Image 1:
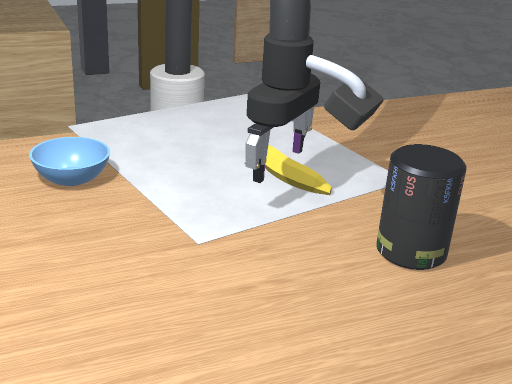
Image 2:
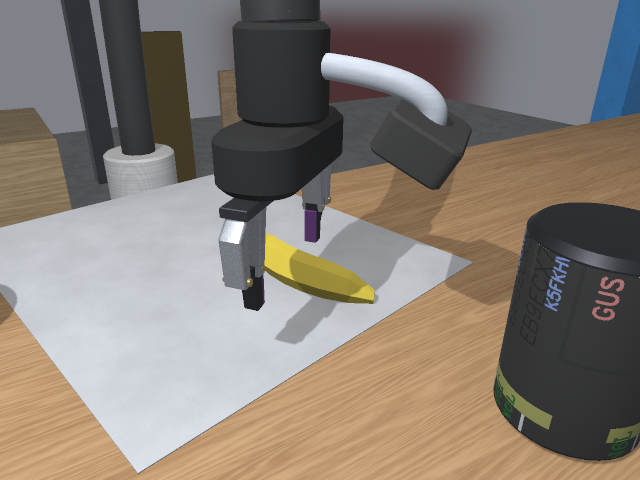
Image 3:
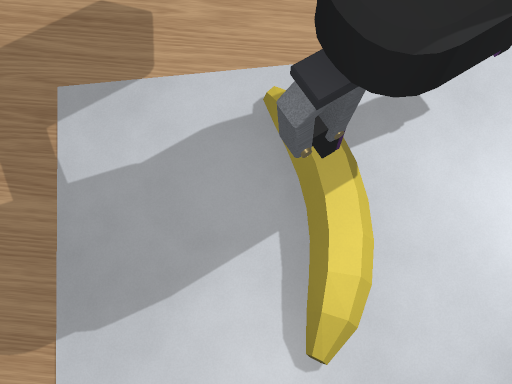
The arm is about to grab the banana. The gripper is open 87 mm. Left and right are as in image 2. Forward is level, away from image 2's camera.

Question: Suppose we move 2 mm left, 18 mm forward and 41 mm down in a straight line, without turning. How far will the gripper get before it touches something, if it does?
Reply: About 16 mm
